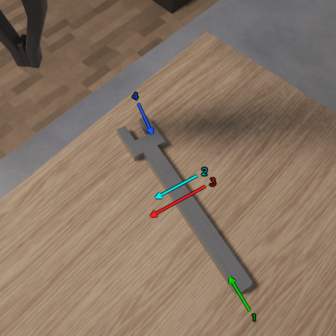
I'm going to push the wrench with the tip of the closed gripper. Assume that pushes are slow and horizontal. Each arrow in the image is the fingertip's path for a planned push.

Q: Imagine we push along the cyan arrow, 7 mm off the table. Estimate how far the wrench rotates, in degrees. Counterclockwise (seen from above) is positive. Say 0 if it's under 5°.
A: 20
